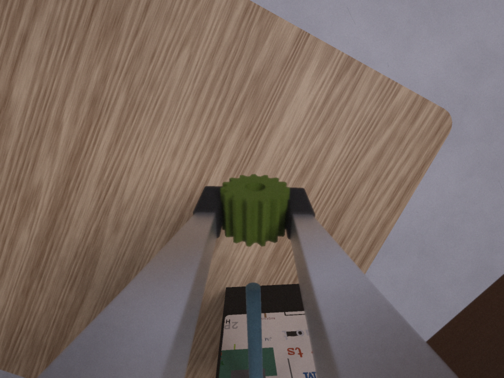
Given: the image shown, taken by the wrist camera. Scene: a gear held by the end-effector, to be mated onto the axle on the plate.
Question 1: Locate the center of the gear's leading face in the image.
(254, 226)
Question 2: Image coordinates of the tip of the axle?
(253, 286)
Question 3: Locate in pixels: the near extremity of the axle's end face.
(253, 290)
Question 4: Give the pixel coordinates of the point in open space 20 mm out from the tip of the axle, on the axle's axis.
(251, 245)
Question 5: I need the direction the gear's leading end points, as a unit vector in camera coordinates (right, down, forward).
[-0.01, 0.91, 0.42]
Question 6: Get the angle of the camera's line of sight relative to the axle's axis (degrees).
58
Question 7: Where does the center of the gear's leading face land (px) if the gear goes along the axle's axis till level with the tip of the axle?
(256, 285)
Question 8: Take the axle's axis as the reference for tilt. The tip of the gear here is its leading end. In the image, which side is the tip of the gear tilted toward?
Left
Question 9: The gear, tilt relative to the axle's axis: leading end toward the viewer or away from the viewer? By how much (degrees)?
14 degrees away
